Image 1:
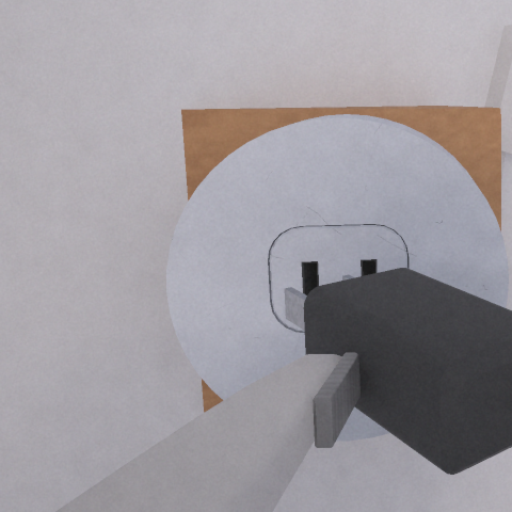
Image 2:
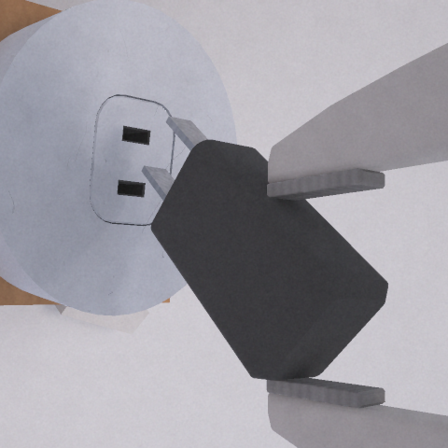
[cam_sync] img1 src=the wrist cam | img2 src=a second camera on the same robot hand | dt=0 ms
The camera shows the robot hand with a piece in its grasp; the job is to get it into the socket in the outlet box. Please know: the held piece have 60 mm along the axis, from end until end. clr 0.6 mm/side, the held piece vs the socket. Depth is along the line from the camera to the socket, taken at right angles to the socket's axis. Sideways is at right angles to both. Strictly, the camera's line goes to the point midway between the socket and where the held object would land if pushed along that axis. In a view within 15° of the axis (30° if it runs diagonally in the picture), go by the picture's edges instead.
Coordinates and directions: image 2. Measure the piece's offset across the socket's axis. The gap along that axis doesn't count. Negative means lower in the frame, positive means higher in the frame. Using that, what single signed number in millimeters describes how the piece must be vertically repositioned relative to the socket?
-3.5 mm
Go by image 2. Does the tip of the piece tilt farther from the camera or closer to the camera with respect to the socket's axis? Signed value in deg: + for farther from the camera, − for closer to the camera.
9
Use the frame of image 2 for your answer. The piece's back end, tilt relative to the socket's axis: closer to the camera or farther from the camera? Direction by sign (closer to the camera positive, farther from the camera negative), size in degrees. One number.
9
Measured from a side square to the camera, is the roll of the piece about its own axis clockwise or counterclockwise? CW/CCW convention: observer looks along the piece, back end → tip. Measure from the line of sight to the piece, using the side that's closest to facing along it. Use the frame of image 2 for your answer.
counterclockwise
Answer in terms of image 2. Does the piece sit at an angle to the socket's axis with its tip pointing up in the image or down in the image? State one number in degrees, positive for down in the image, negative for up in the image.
-33
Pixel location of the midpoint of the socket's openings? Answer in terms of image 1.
(340, 278)
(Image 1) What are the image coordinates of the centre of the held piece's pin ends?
(317, 295)
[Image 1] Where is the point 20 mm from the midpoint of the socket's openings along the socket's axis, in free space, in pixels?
(330, 306)
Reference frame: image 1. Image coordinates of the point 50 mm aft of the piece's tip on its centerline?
(471, 379)
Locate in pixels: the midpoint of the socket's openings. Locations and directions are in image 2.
(133, 162)
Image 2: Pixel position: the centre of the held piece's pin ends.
(165, 145)
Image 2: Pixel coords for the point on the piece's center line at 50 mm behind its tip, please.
(291, 299)
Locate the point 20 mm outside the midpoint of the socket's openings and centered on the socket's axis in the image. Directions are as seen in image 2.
(190, 160)
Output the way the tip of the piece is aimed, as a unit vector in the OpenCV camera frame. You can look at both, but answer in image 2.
[-0.35, -0.68, 0.64]
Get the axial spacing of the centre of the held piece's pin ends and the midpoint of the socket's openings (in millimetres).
11.4 mm
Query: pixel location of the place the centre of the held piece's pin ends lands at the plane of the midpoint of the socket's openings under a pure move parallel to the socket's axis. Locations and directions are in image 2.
(134, 147)
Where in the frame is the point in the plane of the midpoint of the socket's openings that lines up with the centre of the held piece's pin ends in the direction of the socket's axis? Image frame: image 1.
(323, 280)
